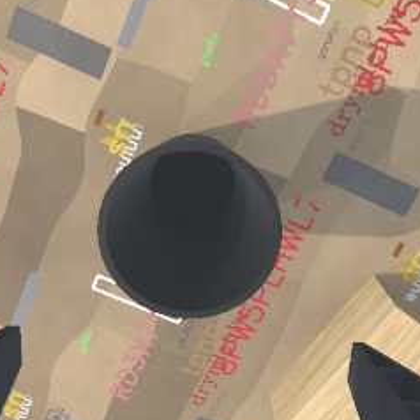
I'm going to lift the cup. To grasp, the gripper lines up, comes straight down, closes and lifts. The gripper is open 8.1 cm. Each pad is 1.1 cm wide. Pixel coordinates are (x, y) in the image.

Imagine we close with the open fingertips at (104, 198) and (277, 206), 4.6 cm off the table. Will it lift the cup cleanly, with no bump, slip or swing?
Yes
